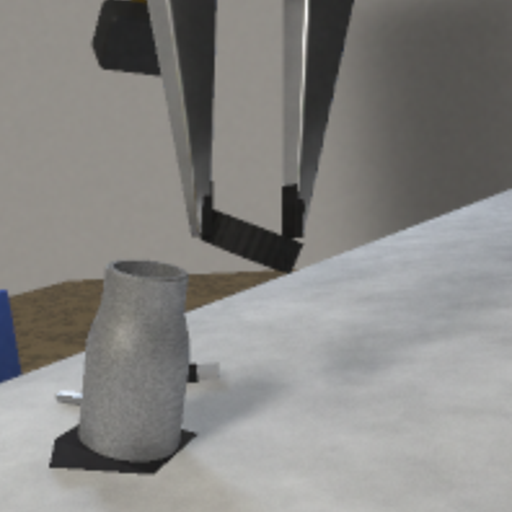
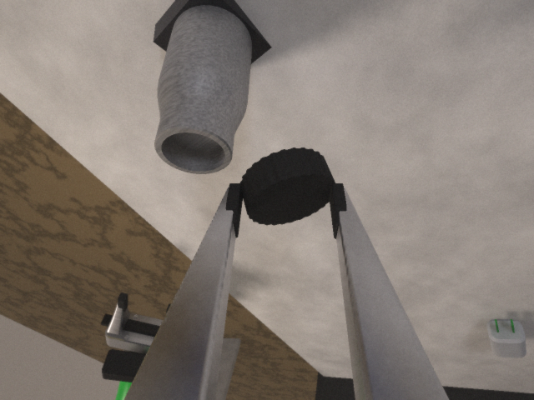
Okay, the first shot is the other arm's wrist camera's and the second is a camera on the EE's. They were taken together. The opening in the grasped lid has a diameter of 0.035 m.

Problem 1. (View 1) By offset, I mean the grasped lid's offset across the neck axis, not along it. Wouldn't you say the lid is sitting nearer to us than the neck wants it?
No

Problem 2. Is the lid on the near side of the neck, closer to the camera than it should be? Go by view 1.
No

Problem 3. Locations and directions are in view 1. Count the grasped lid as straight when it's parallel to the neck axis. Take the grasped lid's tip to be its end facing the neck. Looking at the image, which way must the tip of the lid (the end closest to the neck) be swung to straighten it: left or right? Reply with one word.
right

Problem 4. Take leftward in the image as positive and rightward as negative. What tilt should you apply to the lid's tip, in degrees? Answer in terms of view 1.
-15°

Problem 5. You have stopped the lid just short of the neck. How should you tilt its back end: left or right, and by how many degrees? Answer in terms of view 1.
Left, 15°

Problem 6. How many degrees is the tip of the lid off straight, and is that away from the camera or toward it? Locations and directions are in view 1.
8°, toward the camera

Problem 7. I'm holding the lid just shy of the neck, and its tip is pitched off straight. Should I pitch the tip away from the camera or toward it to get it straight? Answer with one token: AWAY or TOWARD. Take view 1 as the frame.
AWAY

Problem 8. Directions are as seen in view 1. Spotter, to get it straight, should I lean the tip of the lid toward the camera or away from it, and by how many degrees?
Away from the camera, 8°

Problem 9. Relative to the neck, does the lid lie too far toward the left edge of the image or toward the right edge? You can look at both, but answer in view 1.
It lies too far toward the right edge.

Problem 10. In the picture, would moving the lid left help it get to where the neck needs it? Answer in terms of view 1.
Yes
